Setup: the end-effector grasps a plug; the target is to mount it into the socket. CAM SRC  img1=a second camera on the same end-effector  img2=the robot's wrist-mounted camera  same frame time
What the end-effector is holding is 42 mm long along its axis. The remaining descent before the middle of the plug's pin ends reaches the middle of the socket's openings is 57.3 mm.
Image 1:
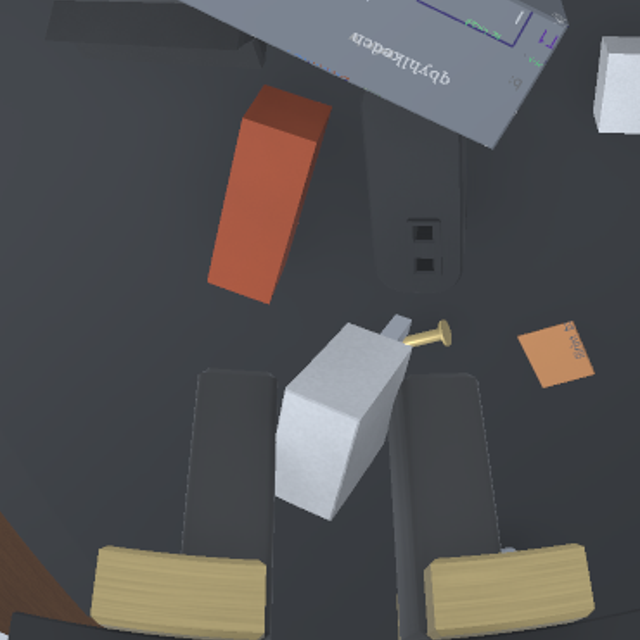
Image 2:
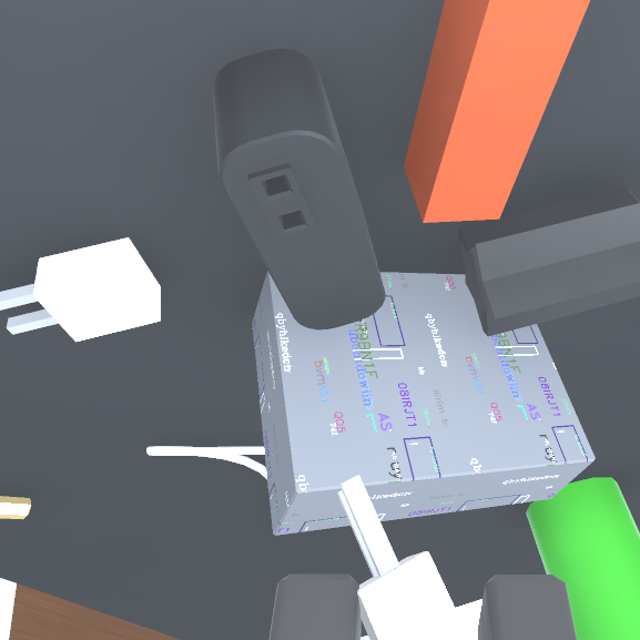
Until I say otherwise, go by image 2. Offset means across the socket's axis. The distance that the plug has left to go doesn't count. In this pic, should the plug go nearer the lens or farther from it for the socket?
Nearer
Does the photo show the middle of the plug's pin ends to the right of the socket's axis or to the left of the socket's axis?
right
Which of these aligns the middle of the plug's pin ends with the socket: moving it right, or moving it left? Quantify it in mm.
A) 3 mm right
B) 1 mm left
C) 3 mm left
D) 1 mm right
C
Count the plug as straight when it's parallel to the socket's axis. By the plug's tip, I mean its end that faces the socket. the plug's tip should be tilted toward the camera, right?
no
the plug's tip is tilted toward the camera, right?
yes
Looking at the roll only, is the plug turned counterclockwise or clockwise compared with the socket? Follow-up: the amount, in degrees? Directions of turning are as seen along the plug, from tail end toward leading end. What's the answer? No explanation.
11.7° clockwise
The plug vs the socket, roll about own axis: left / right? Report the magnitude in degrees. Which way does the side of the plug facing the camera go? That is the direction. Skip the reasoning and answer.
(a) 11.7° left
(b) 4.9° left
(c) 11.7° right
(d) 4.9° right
c
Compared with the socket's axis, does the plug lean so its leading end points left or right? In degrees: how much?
14.3° left
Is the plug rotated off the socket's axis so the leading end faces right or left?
left
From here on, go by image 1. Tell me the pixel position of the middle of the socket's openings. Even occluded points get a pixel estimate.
(424, 250)
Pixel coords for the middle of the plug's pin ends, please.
(395, 346)
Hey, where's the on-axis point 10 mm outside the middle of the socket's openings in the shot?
(421, 272)
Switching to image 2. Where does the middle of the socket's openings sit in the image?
(284, 205)
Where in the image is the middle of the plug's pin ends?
(347, 485)
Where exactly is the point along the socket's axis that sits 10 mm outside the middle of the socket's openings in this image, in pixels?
(289, 239)
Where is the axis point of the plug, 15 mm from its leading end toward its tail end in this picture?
(382, 564)
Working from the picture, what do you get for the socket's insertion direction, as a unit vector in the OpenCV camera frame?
[-0.24, -0.72, 0.65]
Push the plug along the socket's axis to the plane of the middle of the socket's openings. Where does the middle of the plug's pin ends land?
(307, 255)
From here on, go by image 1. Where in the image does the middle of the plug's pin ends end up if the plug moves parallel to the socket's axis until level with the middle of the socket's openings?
(422, 197)
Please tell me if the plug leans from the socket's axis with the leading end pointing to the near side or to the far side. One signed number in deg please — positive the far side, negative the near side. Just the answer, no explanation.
15.1
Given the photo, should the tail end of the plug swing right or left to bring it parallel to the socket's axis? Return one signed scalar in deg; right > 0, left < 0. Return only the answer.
14.1
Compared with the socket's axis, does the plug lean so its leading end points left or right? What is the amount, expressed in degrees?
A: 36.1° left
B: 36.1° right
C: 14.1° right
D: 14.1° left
C
